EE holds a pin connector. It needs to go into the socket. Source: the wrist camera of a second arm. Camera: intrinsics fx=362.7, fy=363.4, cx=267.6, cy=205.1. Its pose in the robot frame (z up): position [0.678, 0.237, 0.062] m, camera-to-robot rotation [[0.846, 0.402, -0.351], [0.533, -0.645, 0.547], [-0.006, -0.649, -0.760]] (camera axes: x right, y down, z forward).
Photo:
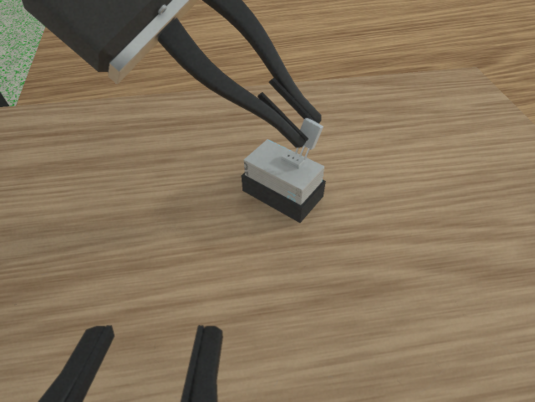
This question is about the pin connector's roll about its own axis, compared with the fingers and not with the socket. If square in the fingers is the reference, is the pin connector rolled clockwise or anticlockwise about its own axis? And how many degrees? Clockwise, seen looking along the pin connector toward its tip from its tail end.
Hard to tell from this view: probably between 26 degrees clockwise and 2 degrees anticlockwise. A closer look or another angle would help.
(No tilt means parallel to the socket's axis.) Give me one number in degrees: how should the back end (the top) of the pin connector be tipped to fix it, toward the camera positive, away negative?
+14°
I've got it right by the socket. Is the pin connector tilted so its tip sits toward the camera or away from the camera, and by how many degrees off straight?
Tip toward the camera, 14°
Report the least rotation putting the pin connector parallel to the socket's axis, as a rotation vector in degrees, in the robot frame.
[19, -8, 0]
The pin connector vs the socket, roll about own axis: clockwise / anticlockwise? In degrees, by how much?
Hard to tell from this view: probably between 9 degrees clockwise and 19 degrees anticlockwise. A closer look or another angle would help.
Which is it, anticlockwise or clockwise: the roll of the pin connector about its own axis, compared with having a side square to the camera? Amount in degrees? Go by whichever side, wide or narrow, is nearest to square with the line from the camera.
Unclear from this view: somewhere between 32 degrees clockwise and 4 degrees clockwise. A closer look or another angle would help.
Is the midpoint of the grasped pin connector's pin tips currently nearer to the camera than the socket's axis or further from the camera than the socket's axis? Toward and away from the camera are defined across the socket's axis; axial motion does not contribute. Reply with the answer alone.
nearer
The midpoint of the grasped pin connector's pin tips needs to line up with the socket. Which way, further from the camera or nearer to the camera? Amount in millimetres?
further, 2.9 mm
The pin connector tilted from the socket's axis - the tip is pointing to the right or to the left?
left
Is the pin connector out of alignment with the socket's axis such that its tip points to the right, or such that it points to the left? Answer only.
left
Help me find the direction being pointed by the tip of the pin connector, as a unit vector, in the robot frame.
[-0.14, -0.33, -0.93]
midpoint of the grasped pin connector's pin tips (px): (300, 156)
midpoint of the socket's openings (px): (292, 157)
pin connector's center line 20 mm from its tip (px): (311, 128)
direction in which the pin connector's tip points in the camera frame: [-0.29, 0.76, 0.58]
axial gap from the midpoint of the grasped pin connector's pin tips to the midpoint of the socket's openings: 3.9 mm
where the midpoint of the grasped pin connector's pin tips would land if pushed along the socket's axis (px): (299, 161)
